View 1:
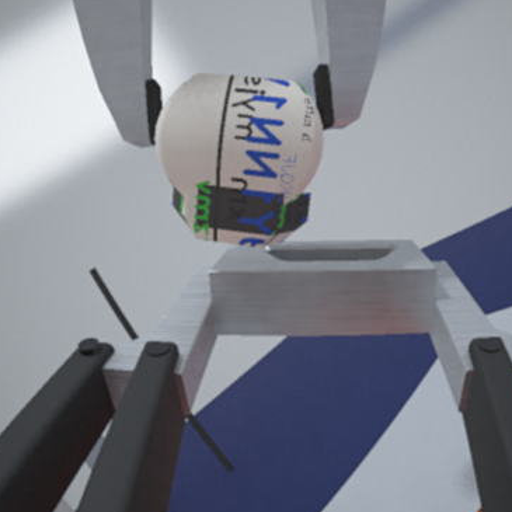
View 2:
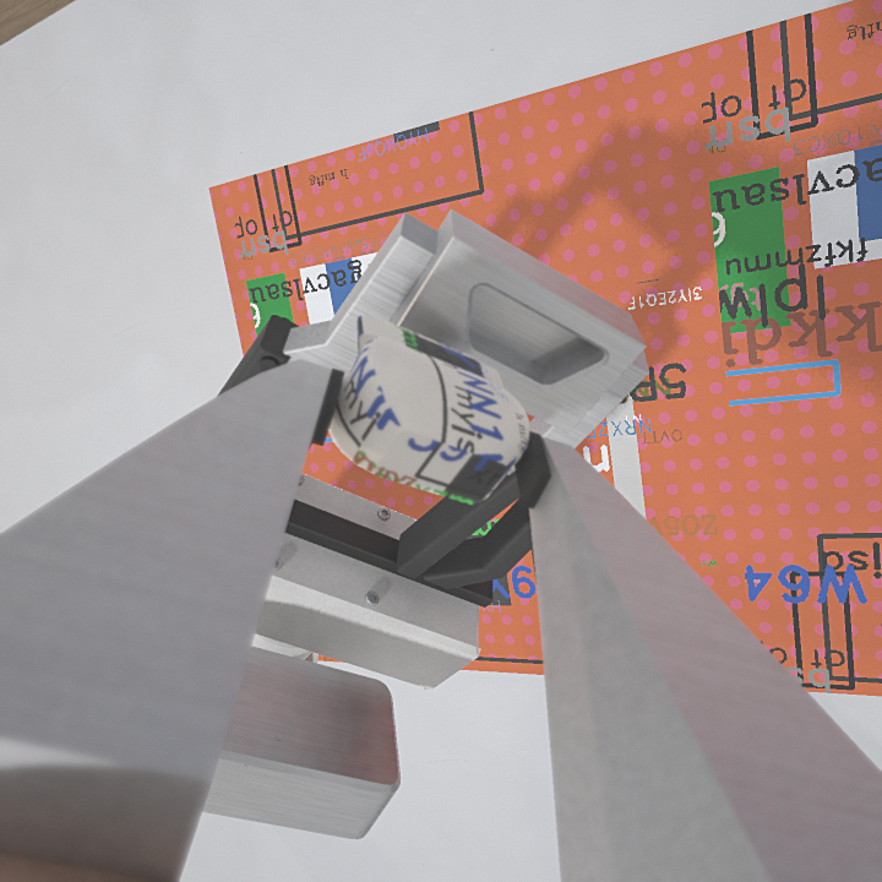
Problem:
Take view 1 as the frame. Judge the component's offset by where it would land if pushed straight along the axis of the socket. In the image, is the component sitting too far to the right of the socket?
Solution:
No

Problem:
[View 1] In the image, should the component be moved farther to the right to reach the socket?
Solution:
Yes

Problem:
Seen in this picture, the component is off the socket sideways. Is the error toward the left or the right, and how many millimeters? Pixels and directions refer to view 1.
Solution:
Toward the left, 23.9 mm

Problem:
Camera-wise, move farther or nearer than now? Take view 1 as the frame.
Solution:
Farther

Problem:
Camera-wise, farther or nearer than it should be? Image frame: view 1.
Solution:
Nearer

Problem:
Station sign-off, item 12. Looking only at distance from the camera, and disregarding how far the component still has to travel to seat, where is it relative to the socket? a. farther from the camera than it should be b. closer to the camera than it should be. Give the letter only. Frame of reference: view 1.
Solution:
b

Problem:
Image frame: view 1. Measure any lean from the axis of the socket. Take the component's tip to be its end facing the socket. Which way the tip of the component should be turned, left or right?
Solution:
It should be turned to the right.

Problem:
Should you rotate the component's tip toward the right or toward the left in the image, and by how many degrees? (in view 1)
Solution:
Toward the right, 8.6°

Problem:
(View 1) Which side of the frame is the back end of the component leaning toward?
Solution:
Right
